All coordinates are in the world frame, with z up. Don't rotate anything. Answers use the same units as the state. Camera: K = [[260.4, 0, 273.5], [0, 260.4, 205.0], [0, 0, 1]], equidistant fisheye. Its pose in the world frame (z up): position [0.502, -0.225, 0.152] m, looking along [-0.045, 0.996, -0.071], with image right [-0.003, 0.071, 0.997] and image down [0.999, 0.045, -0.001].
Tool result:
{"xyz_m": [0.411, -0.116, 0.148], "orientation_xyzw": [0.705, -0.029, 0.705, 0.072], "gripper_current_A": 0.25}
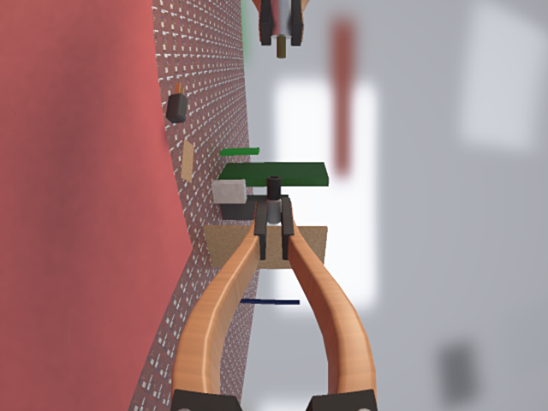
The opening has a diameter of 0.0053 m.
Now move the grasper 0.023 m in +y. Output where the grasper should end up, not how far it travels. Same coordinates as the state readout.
[0.411, -0.093, 0.148]
